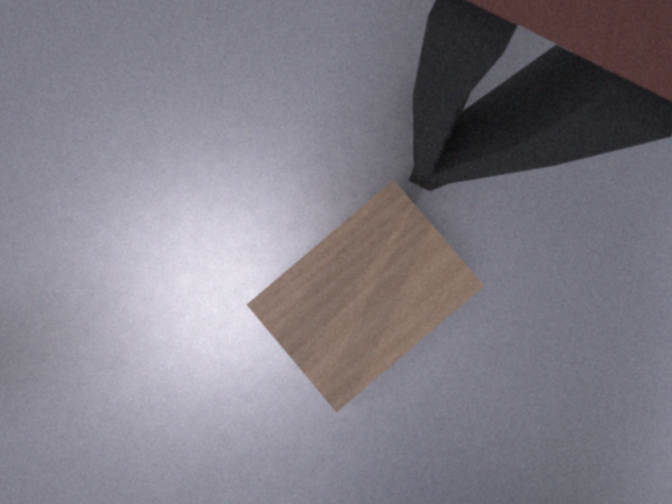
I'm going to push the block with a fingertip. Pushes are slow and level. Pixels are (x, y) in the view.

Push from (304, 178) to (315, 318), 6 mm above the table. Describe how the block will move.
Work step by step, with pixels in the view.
In the view, it goes mostly down.
The center of mass is at (362, 293).
The push's line passes left of the center of mass.
Pushing down, left of the center of mass, turns it counterclockwise.
Answer: It slides, and turns counterclockwise by about 25° (seen from above).
